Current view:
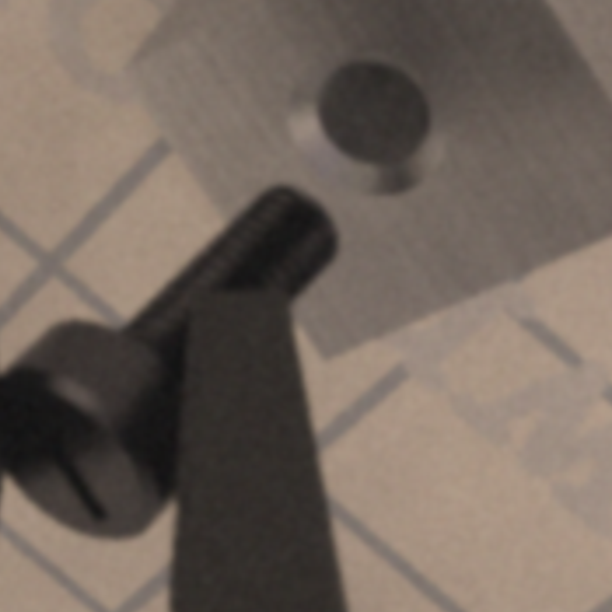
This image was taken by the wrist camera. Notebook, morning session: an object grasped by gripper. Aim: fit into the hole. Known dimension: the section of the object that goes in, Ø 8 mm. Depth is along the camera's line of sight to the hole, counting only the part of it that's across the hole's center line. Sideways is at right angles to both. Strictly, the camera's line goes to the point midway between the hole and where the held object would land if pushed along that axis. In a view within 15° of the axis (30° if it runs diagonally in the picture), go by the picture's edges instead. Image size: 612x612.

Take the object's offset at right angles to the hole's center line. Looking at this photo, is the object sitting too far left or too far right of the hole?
It's sitting too far left.
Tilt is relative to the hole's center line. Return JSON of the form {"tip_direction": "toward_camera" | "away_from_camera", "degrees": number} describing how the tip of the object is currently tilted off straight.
{"tip_direction": "toward_camera", "degrees": 14.0}
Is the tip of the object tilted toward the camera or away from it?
toward
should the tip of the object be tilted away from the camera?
yes
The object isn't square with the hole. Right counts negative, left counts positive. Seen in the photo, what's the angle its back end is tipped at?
11.0°
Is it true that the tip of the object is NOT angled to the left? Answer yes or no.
yes
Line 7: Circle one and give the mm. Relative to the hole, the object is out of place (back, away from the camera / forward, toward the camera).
Back, away from the camera, 4 mm
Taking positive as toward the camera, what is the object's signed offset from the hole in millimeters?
-4 mm
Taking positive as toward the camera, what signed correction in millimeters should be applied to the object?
+4 mm
